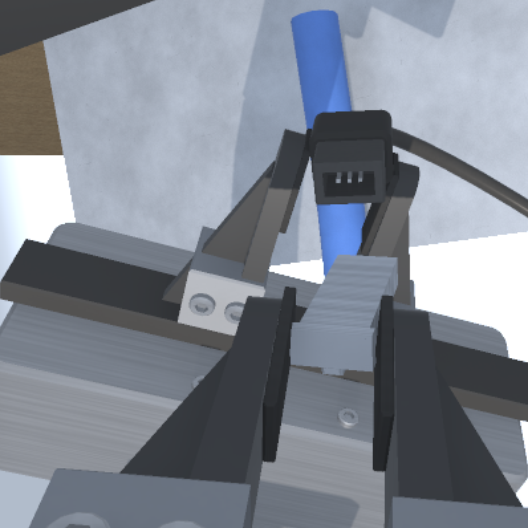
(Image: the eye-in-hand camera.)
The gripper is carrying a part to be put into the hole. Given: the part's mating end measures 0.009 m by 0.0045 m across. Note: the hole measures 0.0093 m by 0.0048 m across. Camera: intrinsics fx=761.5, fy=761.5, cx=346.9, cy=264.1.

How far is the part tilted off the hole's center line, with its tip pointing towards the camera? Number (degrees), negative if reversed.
-5
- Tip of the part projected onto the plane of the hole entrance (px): [371, 193]
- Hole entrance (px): [348, 184]
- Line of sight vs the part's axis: 27 degrees
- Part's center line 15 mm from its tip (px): [346, 315]
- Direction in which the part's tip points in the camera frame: [0.22, -0.41, 0.88]
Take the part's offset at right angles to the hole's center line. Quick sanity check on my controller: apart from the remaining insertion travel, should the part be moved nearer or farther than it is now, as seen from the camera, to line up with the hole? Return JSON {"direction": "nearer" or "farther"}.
{"direction": "nearer"}
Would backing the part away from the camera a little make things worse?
Yes
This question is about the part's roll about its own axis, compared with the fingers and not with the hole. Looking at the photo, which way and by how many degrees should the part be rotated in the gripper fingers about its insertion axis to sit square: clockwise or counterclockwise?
clockwise, 7°
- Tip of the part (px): [368, 268]
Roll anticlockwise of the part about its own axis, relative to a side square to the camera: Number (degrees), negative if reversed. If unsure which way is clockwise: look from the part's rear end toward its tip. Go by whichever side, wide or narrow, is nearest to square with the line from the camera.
24
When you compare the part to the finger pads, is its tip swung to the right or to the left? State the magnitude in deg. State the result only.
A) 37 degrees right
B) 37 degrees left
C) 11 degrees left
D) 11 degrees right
D
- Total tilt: 11 degrees
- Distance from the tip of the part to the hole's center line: 4 mm
